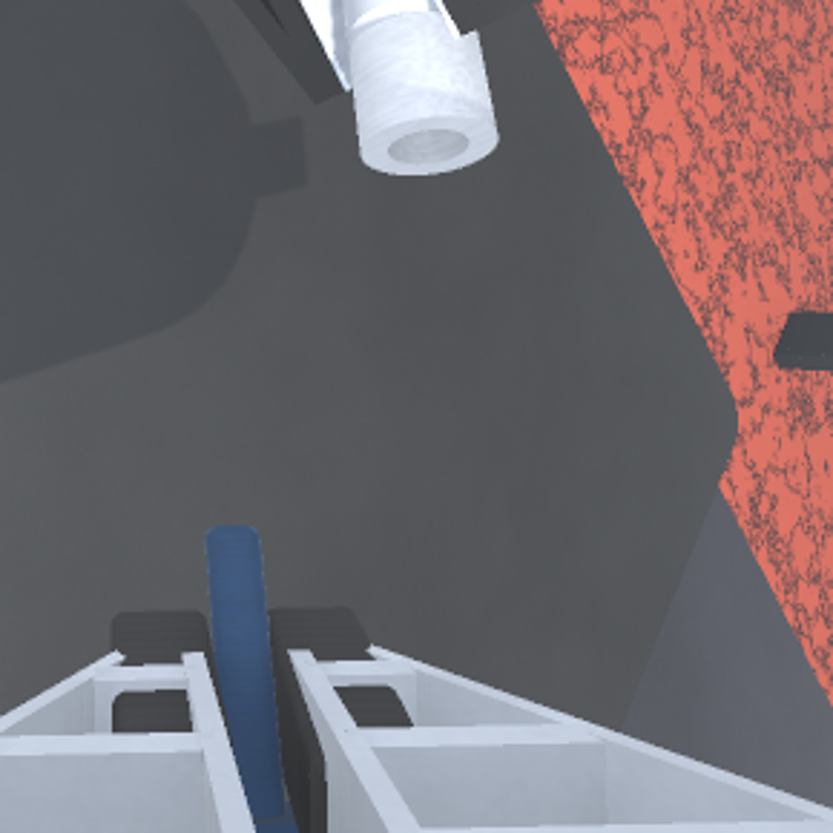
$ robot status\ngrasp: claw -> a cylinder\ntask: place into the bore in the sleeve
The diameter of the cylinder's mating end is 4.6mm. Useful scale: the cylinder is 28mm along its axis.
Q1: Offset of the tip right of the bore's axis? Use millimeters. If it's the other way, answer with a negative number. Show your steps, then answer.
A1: Tip at (231, 526), bore at (428, 147)
Gap along the axis ≈ 28.0 mm
Pushed straight in, it lands at (221, 221)
Its miss has a component of 210.8 px left
Scale that way ≈ 11.28 px/mm
Offset = 210.8 / 11.28 = 18.7 mm
Final answer: -18.7
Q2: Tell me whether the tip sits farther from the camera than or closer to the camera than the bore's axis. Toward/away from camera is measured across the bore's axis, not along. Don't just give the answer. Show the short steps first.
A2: Tip at (231, 526), bore at (428, 147)
Gap along the axis ≈ 28.0 mm
Pushed straight in, it lands at (221, 221)
Its miss has a component of 57.7 px farther from the camera
Scale that way ≈ 4.49 px/mm
Offset = 57.7 / 4.49 = 12.9 mm
Final answer: farther
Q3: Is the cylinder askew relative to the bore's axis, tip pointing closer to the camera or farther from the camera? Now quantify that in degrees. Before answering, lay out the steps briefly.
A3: Tip at (231, 526)
10 mm back along its center line: (242, 662)
If it were straight, that would be at (236, 662)
The difference has a component of 0.3 px farther from the camera
At about 1.56 px/mm, that's 0.3 / 1.56 = 0.2 mm
Its back end leans asin(0.2 / 10) = 1° that way, so its tip points closer to the camera
Final answer: 1° closer
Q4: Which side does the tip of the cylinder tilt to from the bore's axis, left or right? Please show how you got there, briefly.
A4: Tip at (231, 526)
10 mm back along its center line: (242, 662)
If it were straight, that would be at (236, 662)
The difference has a component of 6.1 px right
At about 12.59 px/mm, that's 6.1 / 12.59 = 0.5 mm
Its back end leans asin(0.5 / 10) = 3° that way, so its tip points left
Final answer: left
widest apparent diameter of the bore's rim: 82 px
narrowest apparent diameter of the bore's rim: 34 px
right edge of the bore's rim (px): (469, 144)
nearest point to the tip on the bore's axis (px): (486, 516)
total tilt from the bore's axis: 3°
